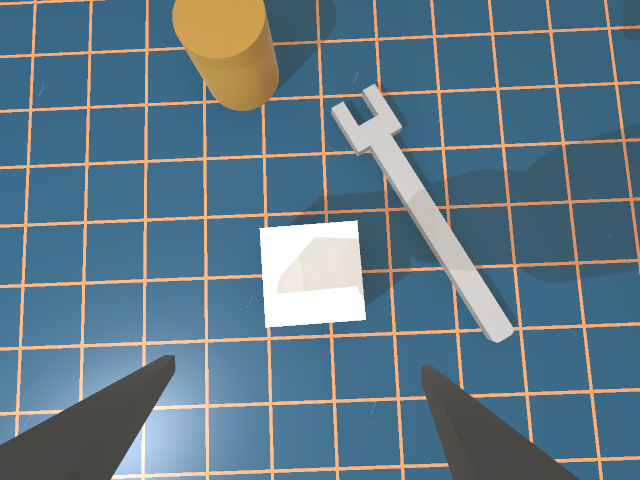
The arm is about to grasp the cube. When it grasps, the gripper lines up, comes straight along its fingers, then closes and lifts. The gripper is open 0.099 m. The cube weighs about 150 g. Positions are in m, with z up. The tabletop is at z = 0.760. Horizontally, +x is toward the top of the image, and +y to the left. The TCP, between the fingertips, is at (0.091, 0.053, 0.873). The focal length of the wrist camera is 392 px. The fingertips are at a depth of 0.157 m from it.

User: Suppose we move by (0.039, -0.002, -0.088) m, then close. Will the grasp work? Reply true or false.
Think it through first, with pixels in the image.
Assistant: Open fingertips: (233, 271) and (389, 277)
Their height above the table: 0.026 m
Way in: clear.
The fingers overlap it by 0.033 m from their tips.
Width at the pads: 0.057 m
Once gripped, the pads press on it about 5° from head-on.
Weight: about 150 g
Center of mass: (313, 274)
The pads can hold that.
Answer: true

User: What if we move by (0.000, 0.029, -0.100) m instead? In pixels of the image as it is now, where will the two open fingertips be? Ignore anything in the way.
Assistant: (189, 332) and (340, 338)

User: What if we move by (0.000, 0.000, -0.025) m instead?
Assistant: (196, 352) and (408, 361)

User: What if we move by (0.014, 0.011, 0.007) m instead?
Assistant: (141, 330) and (396, 340)

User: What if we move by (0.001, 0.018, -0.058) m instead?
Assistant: (183, 340) and (363, 347)

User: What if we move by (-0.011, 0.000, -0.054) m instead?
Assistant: (212, 363) and (397, 370)

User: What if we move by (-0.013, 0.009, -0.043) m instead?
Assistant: (188, 371) and (383, 379)

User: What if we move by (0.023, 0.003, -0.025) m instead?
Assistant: (192, 302) and (401, 310)

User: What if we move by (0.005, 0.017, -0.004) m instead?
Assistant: (137, 348) and (376, 358)
